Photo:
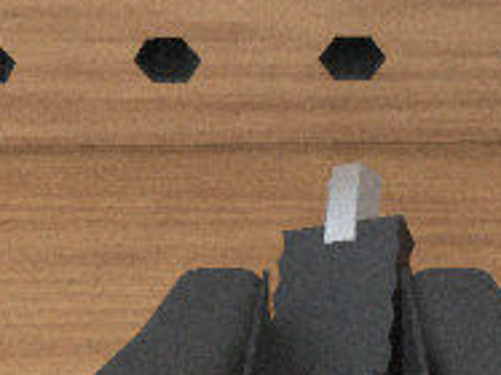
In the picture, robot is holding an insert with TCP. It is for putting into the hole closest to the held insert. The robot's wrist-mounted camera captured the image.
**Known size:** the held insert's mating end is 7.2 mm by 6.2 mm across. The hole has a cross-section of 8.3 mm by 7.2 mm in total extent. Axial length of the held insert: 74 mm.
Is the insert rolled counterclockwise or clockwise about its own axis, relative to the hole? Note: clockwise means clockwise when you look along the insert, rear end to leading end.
Counterclockwise

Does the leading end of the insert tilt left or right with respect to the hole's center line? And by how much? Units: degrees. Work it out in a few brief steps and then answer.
Leading end at (354, 179)
20 mm back along its center line: (340, 308)
If it were straight, that would be at (358, 309)
The difference has a component of 18.0 px left
At about 8.7 px/mm, that's 18.0 / 8.7 = 2.1 mm
Its rear end leans asin(2.1 / 20) = 6° that way, so its leading end points right
Final answer: 6 deg right

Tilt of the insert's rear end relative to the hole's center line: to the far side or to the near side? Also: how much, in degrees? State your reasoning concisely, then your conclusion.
If it were straight, the insert would be seen about 48° from end-on
It's seen about 48° from end-on
Its rear end leans 48 - 48 = 0°
Final answer: 0 deg

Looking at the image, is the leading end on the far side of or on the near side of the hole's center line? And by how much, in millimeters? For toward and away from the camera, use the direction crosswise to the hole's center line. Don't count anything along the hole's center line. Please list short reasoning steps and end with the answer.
Leading end at (354, 179), hole at (352, 58)
Gap along the axis ≈ 19.1 mm
Pushed straight in, it lands at (351, 74)
Its miss has a component of 15.1 px to the far side
Scale that way ≈ 5.49 px/mm
Offset = 15.1 / 5.49 = 2.8 mm
Final answer: 2.8 mm to the far side

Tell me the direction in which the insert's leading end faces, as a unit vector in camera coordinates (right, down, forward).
[0.09, -0.76, 0.64]

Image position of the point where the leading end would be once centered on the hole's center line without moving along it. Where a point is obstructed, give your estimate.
(355, 164)
